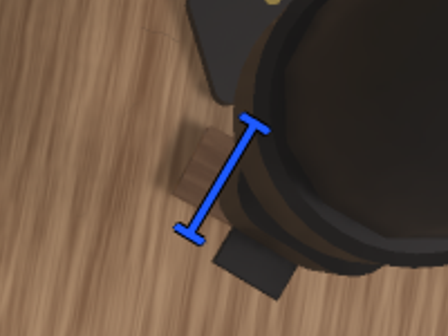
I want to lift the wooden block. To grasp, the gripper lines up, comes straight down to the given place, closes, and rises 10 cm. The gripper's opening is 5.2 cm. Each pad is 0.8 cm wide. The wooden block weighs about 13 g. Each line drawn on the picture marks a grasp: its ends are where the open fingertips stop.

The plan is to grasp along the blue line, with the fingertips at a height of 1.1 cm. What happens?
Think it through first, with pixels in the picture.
Open fingertips: [189, 234] and [254, 123]
Way in: clear.
The fingers overlap it by 1.1 cm from their tips.
Width at the pads: 3.0 cm
Once gripped, the pads press on it head-on.
Weight: about 13 g
Center of mass: [224, 178], 0.1 cm horizontally from the middle of where it's gripped
The pads can hold that.
Answer: It's held firmly, and lifts cleanly.
